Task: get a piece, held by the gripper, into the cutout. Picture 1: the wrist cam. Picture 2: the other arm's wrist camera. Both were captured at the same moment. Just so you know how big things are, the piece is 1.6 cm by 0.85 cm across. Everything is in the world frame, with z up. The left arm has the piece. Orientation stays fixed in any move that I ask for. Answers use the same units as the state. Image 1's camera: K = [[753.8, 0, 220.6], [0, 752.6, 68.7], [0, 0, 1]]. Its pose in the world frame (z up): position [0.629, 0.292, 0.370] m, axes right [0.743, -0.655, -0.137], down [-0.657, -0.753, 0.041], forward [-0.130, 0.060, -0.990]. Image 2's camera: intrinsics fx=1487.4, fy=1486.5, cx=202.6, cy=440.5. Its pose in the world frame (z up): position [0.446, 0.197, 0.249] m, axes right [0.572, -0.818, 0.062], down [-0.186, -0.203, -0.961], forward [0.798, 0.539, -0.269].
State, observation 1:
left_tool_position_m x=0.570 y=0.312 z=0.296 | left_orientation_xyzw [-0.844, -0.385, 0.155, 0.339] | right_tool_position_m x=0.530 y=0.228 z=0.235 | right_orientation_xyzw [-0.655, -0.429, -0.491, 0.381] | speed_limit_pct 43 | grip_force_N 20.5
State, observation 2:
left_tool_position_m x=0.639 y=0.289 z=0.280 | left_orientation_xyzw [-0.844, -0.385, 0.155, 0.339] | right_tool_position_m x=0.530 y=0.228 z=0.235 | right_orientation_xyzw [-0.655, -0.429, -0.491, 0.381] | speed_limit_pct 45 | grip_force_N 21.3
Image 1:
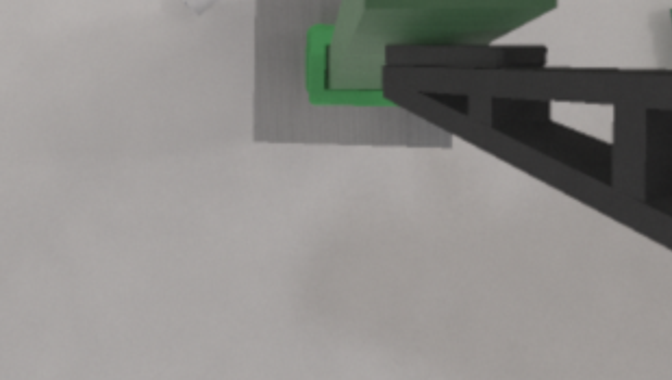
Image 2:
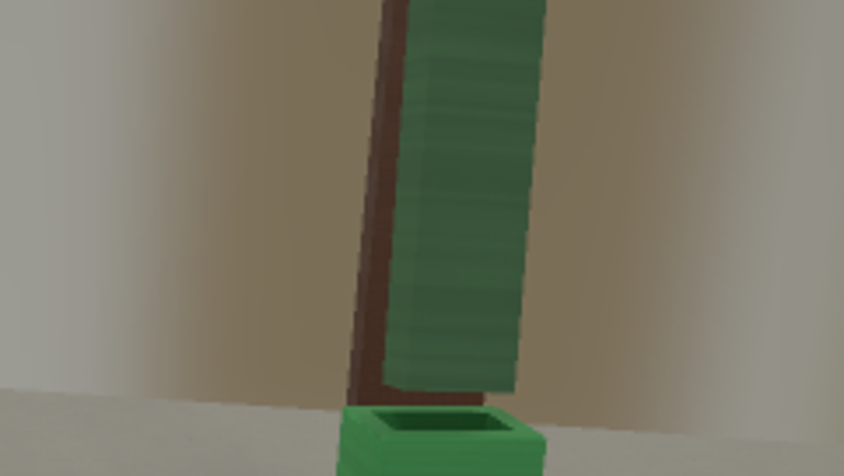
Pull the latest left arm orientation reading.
[-0.844, -0.385, 0.155, 0.339]

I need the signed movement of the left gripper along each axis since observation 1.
x=0.069 y=-0.023 z=-0.016
